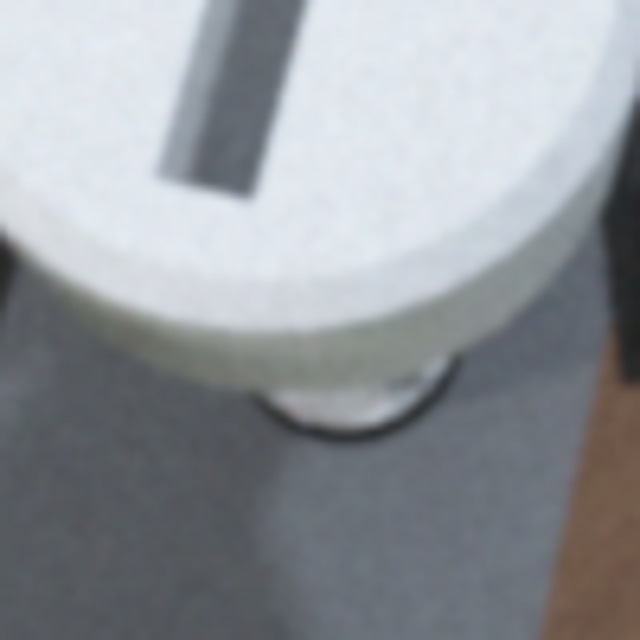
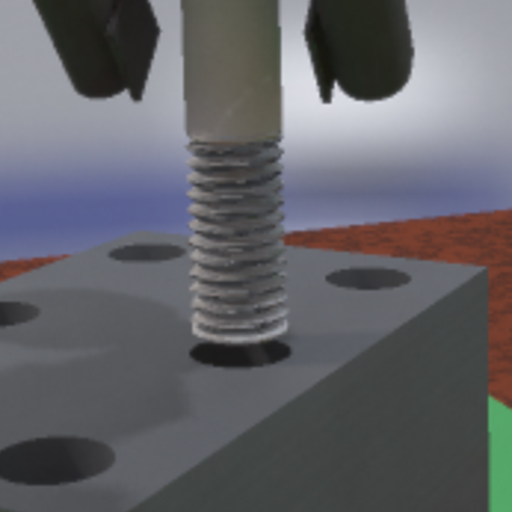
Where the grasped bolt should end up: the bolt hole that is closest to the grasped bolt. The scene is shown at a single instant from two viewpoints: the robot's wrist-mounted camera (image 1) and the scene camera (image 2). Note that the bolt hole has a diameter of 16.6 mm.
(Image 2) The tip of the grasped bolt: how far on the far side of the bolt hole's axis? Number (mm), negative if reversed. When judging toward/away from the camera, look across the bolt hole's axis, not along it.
0

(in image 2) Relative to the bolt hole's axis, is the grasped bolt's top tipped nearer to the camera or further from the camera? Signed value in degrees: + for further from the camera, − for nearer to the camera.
0

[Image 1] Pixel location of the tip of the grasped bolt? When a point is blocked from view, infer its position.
x=344, y=316

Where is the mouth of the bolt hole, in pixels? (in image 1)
x=346, y=326

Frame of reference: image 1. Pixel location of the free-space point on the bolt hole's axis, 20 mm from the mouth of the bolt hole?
x=334, y=259

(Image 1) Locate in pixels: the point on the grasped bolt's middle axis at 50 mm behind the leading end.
x=302, y=98

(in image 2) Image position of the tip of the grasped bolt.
x=239, y=330

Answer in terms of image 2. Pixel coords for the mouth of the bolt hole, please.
x=240, y=351

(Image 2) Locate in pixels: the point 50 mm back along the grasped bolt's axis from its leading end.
x=230, y=21

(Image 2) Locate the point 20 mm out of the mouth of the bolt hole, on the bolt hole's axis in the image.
x=237, y=230

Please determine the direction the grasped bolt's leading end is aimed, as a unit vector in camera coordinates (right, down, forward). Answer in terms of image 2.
[0.03, 0.99, 0.11]

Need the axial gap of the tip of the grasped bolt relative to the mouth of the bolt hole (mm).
3 mm

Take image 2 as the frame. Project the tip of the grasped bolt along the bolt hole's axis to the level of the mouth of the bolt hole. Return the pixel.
x=240, y=351

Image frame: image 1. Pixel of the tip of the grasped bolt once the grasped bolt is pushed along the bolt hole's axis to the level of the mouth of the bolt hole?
x=346, y=326
